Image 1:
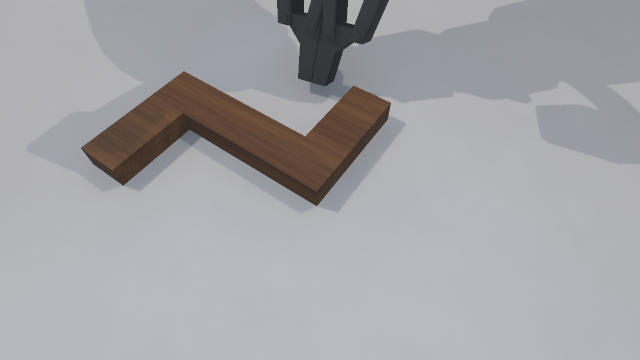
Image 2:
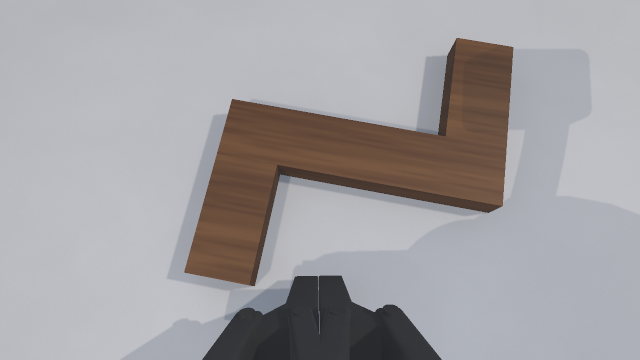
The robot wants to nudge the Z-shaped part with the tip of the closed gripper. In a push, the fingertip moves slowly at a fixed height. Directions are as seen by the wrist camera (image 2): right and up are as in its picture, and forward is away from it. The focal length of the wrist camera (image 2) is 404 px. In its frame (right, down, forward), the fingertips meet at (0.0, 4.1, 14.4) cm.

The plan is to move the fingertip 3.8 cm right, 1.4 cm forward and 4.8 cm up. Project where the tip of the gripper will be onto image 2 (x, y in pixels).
(415, 162)

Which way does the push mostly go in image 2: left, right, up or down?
up

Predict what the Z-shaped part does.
It slides, and turns counterclockwise by about 15° (seen from above).

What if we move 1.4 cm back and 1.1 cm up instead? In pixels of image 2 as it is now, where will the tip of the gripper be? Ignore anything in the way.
(318, 274)
